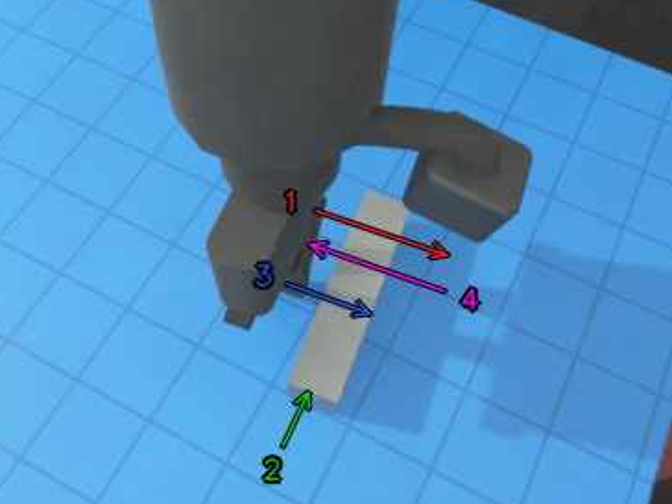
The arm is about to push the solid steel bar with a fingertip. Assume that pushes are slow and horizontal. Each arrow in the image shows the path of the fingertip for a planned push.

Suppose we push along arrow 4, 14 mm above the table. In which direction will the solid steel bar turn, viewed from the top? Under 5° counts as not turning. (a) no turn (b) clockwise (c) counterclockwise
c
